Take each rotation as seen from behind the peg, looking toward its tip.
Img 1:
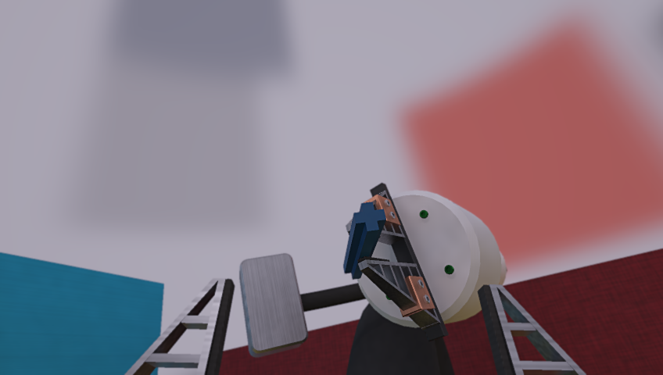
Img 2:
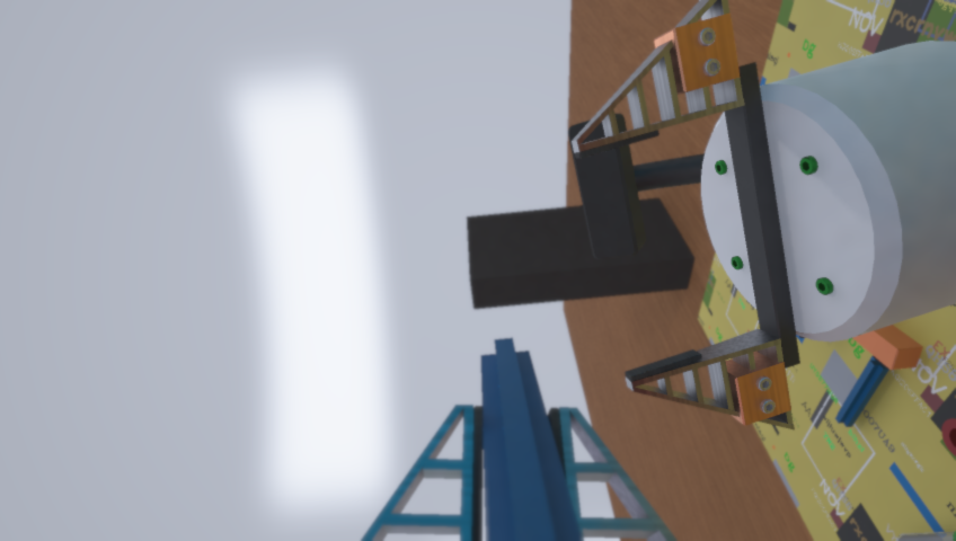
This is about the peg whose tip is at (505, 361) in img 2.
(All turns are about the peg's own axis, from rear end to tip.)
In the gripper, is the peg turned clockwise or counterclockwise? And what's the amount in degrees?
7° counterclockwise
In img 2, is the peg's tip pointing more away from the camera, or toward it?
Away
